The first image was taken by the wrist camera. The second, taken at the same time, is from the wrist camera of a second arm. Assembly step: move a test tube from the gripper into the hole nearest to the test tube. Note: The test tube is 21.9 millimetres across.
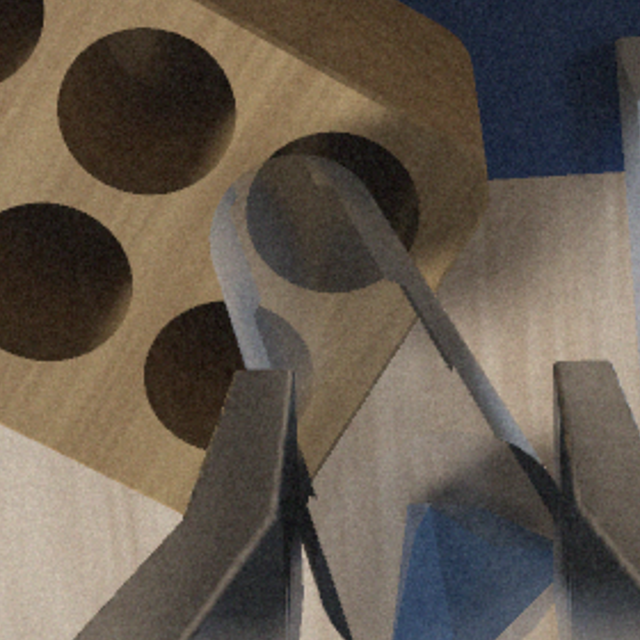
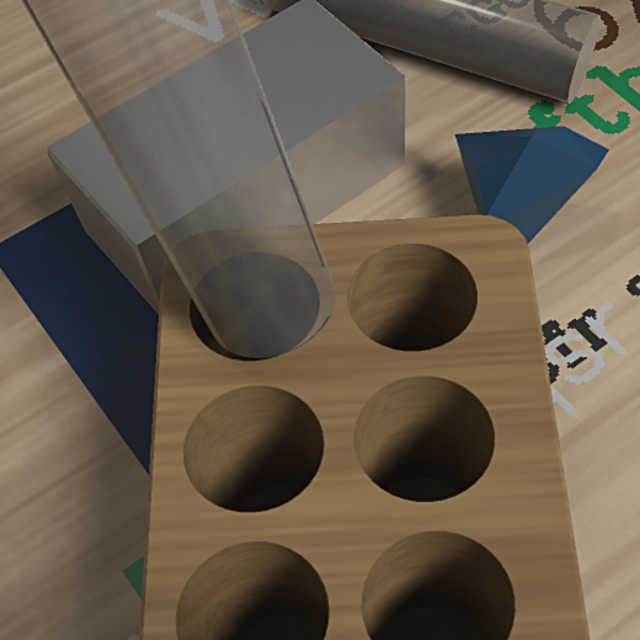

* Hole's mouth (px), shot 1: [333, 213]
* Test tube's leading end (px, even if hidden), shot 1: [294, 234]
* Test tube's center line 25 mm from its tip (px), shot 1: [324, 297]
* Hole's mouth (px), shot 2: [254, 305]
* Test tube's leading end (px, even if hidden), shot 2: [273, 308]
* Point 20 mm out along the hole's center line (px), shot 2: [235, 230]
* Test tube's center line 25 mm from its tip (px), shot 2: [222, 198]
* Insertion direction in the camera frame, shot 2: [0.02, 0.44, 0.90]
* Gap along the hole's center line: 0.003 m
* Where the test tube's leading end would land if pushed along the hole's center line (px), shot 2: [276, 320]
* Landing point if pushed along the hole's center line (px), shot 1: [295, 224]
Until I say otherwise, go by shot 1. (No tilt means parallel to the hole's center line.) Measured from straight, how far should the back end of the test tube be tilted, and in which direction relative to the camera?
6.5°, away from the camera
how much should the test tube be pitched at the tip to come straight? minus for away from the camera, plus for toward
+6.5°
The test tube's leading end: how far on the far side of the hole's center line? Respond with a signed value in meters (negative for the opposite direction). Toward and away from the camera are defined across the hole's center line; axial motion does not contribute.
+0.002
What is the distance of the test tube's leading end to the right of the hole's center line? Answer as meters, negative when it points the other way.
-0.005
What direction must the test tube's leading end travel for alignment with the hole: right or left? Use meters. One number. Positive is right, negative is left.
+0.005
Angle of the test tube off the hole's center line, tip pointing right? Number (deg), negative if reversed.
-9.9
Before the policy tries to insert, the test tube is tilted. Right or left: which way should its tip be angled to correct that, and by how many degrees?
Right, 9.9 degrees
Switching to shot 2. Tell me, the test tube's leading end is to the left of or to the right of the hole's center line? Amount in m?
0.003 m right
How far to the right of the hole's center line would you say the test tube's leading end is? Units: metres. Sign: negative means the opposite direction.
+0.003
